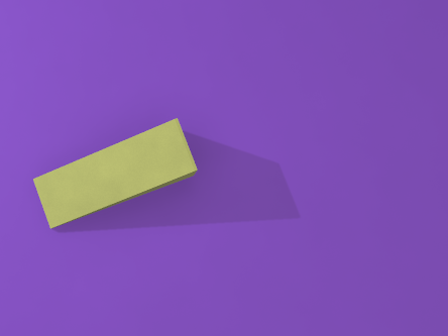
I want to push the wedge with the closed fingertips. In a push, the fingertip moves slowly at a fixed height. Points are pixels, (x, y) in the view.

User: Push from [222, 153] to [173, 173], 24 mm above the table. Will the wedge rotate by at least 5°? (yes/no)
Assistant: yes
